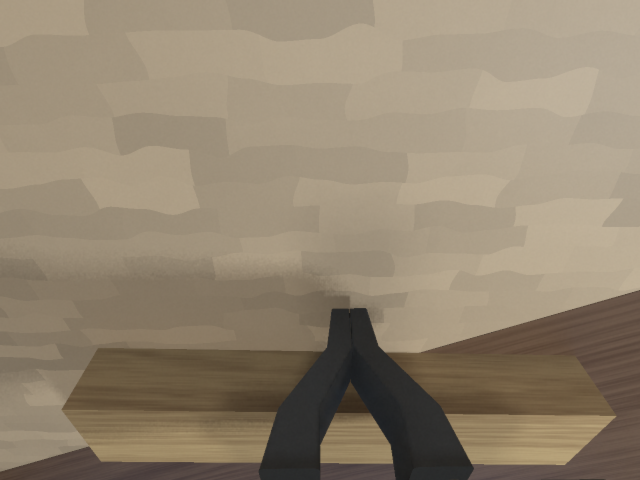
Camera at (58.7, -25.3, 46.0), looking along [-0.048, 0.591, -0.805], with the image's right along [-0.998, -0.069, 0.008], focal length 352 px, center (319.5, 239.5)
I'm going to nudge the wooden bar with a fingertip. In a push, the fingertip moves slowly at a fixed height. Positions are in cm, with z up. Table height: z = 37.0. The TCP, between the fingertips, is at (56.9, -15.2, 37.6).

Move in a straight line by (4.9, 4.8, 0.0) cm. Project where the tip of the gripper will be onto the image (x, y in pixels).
(224, 395)

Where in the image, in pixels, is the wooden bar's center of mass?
(339, 408)

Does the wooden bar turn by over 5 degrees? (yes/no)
yes

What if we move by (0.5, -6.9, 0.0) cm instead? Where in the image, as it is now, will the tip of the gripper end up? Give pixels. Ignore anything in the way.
(358, 144)

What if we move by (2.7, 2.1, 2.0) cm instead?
(269, 409)
